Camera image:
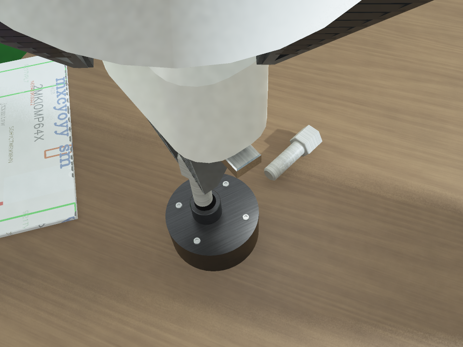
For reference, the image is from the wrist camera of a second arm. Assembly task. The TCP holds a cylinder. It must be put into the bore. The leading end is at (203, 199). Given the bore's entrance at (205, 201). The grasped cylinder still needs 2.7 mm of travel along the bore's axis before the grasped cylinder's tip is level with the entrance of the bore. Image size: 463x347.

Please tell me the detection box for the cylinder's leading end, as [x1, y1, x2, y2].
[196, 193, 210, 205]
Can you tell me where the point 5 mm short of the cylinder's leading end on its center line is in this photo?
(202, 195)
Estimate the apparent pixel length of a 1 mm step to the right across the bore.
1.6
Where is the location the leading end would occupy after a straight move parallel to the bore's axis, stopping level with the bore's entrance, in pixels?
(203, 201)
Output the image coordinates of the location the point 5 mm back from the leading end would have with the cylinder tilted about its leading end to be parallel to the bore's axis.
(202, 195)
